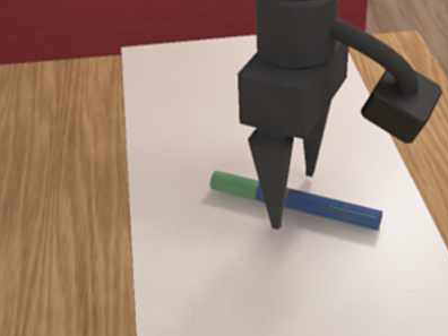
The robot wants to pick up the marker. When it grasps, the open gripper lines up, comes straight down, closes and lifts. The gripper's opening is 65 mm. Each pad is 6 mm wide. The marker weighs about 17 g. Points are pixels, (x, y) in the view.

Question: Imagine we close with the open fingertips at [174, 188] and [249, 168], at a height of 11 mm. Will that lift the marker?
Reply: No.
